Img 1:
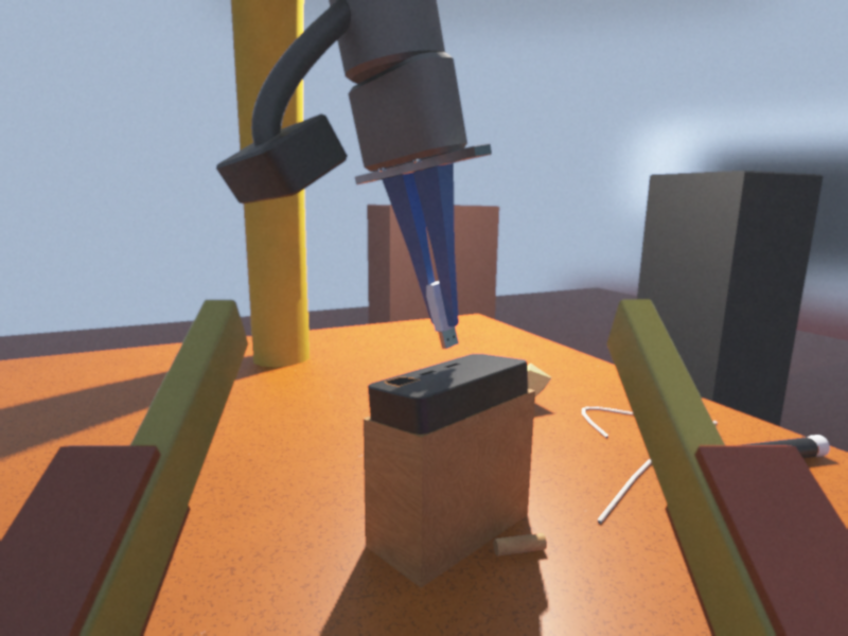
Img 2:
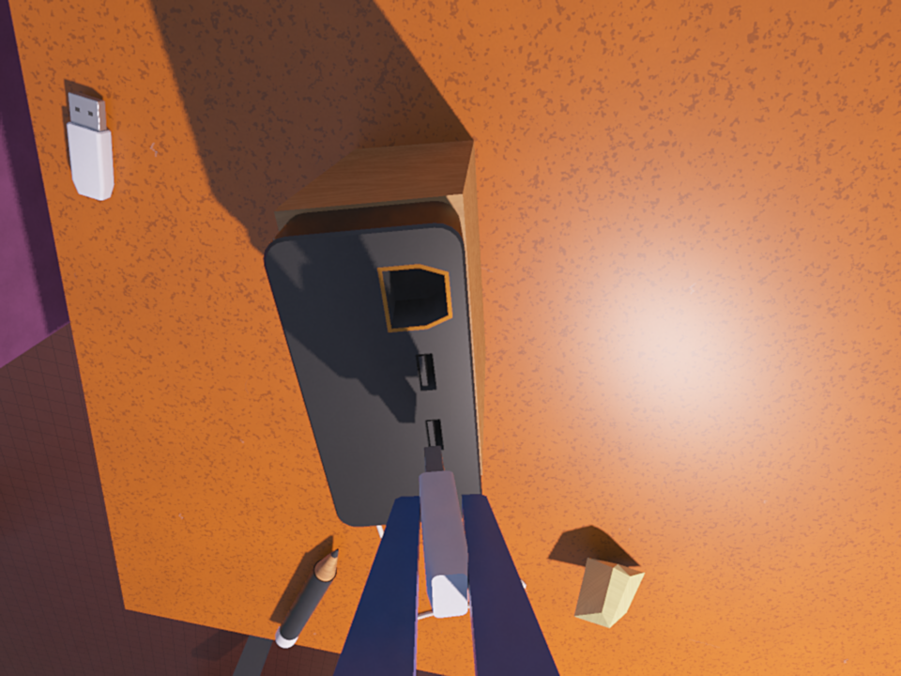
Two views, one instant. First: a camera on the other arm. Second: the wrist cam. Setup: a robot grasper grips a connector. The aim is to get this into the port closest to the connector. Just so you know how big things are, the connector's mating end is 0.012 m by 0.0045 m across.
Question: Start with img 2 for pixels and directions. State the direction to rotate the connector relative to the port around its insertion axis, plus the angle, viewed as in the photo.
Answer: counterclockwise, 4.3°

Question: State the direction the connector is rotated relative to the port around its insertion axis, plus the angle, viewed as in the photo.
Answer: clockwise, 4.3°

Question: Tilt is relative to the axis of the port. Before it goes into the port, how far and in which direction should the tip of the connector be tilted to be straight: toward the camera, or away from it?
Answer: 8.8° toward the camera

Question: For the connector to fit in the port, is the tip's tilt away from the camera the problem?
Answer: Yes

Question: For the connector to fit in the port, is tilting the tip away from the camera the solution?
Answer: No

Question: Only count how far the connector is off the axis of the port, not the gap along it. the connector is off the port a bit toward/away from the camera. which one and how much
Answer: toward, 1 mm

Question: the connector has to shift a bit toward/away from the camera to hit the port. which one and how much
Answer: away, 1 mm

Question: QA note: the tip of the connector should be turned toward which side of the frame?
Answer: Right

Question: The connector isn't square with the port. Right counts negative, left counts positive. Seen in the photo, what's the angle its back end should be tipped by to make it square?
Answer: 4.5°
